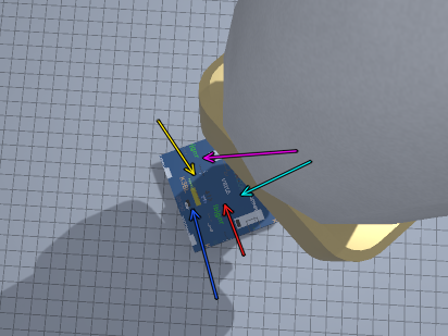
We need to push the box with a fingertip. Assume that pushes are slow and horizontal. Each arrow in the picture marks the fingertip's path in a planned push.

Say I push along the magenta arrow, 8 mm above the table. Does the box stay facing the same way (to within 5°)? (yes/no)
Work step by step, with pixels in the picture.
The push goes from (296, 150) to (204, 158).
In the picture, it goes mostly left.
The center of mass is at (219, 189).
The push's line passes above the center of mass.
Pushing left, above the center of mass, turns it counterclockwise.
Answer: no
